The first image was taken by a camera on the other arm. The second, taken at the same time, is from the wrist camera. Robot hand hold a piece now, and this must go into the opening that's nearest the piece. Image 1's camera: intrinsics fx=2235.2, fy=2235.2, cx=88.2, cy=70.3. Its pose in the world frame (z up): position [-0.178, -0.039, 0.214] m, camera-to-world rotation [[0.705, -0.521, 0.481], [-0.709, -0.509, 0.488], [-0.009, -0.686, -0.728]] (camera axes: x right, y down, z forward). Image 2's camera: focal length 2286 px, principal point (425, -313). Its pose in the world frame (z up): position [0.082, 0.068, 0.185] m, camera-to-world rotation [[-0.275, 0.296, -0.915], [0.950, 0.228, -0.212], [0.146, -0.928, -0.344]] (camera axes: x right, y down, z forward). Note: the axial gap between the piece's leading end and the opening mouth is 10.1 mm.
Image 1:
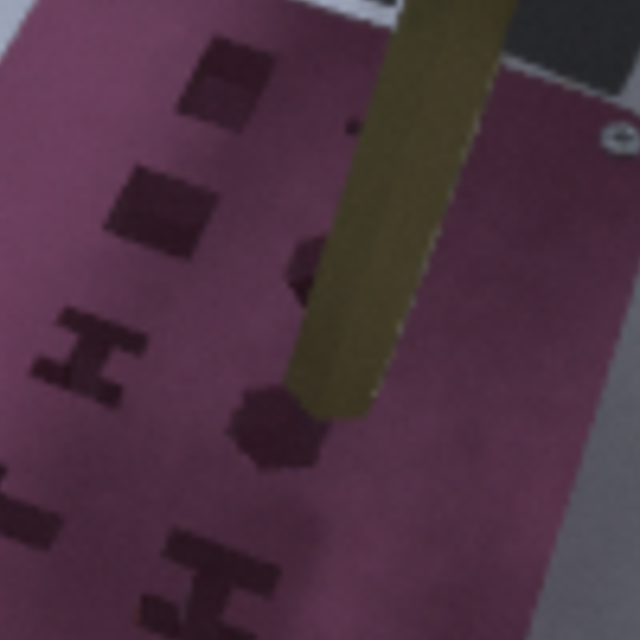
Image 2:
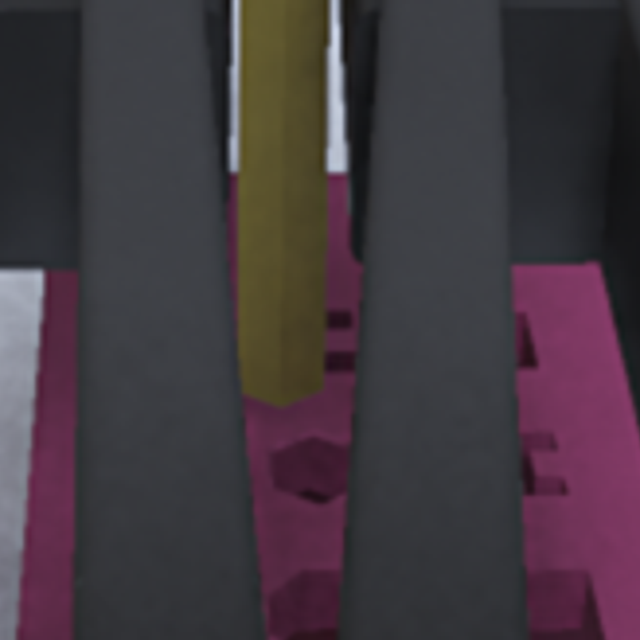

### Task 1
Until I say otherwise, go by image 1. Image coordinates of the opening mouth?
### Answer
(278, 426)

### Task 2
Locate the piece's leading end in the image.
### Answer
(332, 381)

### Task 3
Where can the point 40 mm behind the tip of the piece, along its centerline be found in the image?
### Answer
(441, 65)

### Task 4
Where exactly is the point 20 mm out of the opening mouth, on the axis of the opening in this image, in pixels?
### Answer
(307, 295)

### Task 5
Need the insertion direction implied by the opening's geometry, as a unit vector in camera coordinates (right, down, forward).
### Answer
[-0.06, 0.66, 0.75]

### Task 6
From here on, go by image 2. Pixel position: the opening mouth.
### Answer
(316, 466)

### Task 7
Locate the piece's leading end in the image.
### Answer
(280, 373)

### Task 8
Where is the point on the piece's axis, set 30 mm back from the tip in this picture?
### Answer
(283, 92)

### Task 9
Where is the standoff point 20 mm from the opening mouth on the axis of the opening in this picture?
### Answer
(329, 283)

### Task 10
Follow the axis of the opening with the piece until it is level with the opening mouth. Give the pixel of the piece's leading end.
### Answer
(275, 464)

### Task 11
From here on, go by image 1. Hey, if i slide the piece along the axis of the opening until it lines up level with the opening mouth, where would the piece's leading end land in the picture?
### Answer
(317, 444)

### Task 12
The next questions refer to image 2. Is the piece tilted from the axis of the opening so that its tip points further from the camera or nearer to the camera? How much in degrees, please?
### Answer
Further, 3°

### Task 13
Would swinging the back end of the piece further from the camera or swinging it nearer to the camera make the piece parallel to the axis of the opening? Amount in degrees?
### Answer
Further, 3°

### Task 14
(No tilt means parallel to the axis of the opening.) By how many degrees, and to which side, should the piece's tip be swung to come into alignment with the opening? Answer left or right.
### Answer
2 degrees, left
